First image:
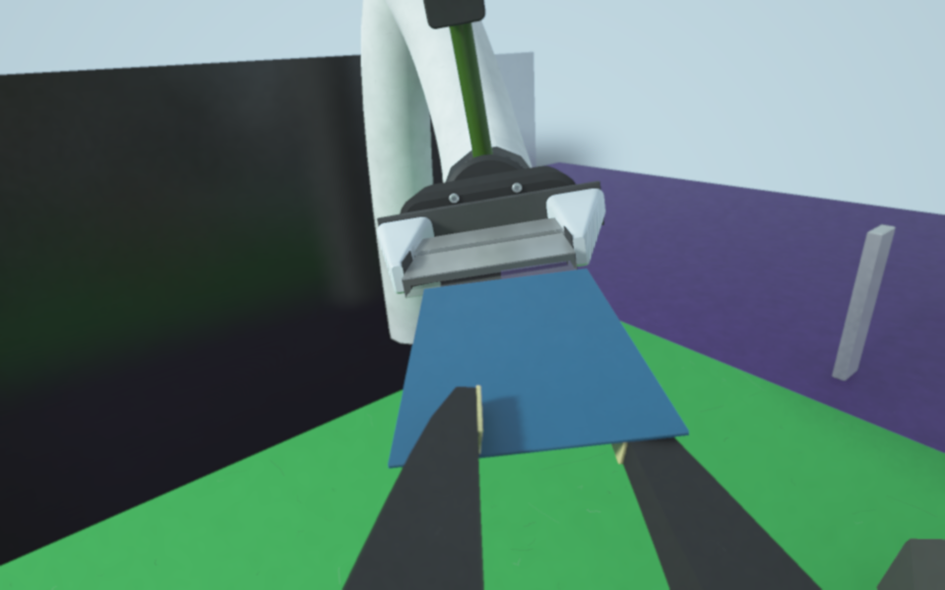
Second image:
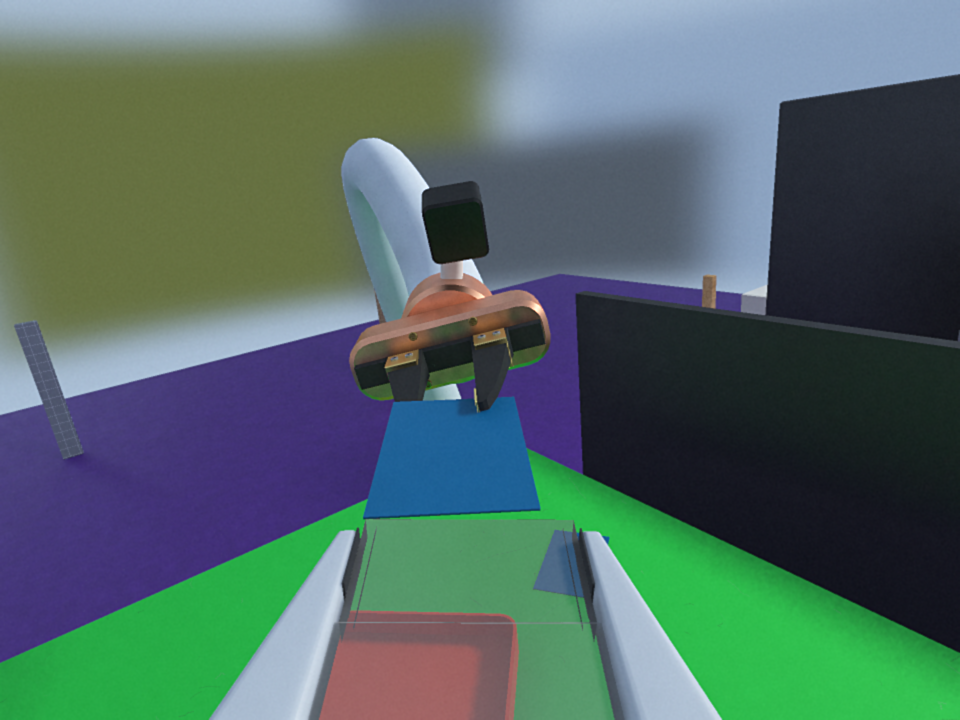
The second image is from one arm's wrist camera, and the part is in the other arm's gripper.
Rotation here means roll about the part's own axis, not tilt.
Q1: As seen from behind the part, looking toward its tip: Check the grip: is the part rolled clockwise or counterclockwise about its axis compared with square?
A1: counterclockwise
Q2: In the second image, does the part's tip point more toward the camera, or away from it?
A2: toward
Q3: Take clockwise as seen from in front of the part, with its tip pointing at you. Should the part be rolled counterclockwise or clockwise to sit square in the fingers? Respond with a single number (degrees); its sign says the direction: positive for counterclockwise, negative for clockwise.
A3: 12
